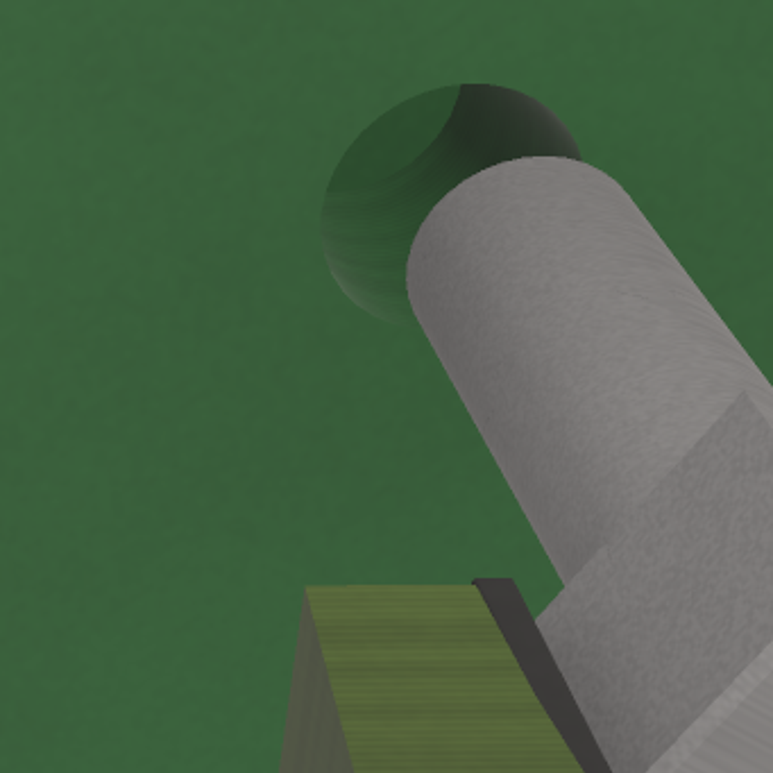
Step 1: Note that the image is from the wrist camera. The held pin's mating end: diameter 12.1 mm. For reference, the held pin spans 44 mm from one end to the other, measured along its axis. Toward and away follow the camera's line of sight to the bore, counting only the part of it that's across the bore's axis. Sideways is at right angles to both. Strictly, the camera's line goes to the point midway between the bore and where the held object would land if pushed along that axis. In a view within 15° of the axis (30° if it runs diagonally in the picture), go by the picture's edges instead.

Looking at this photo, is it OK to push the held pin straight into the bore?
No. Swing the held pin's tail end 4° right, pivoting on its tip. Move the held pin 1.0 mm left and 3.2 mm to the near side. Then push it straight in.
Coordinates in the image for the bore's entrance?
x=453, y=209
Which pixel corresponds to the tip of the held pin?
x=524, y=262
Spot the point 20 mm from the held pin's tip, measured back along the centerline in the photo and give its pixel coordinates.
x=658, y=469
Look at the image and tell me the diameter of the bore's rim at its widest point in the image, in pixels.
277 px
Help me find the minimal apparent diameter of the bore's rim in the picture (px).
231 px
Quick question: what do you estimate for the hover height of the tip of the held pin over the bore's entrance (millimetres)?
3.2 mm
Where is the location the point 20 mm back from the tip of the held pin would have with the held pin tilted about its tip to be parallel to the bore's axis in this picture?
x=685, y=447
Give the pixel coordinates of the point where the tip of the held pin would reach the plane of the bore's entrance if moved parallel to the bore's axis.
x=502, y=237
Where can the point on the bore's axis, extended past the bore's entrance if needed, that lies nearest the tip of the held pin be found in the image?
x=474, y=233
